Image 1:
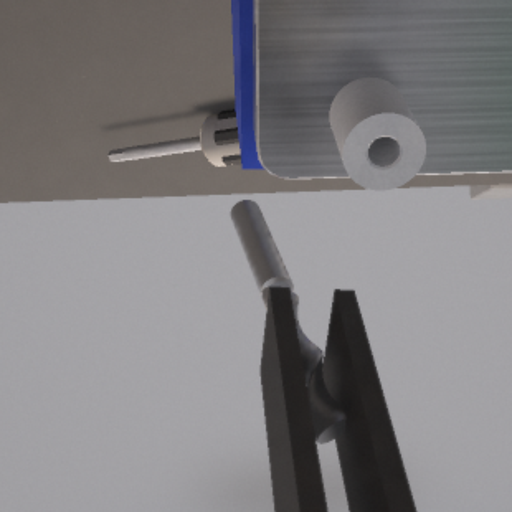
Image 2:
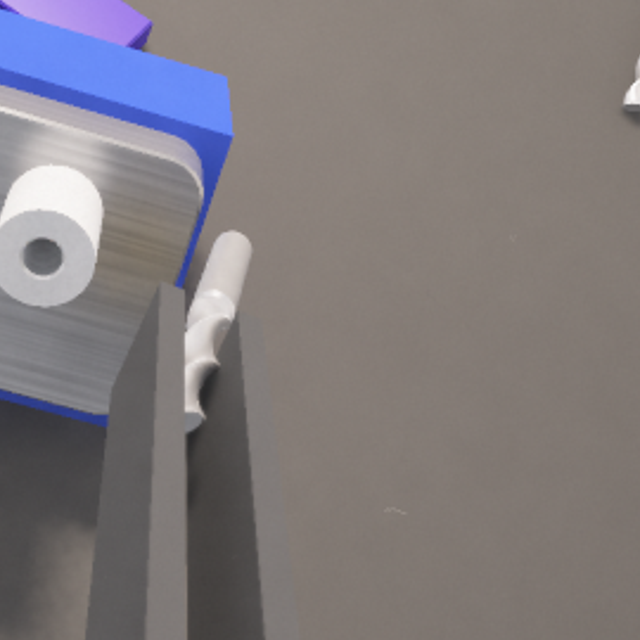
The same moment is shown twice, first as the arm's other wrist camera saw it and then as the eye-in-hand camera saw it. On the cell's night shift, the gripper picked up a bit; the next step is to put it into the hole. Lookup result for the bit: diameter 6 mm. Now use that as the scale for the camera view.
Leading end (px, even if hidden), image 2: [232, 248]
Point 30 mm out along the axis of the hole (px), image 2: [20, 347]
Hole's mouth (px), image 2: [42, 258]
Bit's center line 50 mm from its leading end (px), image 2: [191, 376]
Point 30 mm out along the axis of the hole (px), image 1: [416, 225]
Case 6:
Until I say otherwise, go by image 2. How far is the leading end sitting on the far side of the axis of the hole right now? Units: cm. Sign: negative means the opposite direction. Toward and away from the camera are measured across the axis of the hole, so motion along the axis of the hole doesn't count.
-0.50
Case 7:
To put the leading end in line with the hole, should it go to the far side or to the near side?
Far side
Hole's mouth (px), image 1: [384, 152]
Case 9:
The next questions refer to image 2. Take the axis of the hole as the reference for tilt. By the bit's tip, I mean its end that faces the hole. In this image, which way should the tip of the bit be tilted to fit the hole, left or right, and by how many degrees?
Left, 8.0 degrees
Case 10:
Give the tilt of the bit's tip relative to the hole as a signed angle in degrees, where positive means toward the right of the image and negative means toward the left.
+8.0°
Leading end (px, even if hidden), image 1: [244, 211]
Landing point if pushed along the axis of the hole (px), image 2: [232, 244]
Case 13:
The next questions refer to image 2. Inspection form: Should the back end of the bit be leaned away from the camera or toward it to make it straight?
The back end should be leaned 4.6° away from the camera.
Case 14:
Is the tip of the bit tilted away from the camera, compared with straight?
Yes
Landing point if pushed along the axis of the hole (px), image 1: [244, 207]
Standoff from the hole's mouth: 0.17 cm
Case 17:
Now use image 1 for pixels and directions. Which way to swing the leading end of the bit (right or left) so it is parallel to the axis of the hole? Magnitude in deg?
Right, 7.8°
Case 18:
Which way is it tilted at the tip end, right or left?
left
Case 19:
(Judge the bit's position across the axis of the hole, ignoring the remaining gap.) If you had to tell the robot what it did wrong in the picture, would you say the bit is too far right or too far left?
I'd say it's too far left.
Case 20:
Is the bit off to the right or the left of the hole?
It's off to the left.
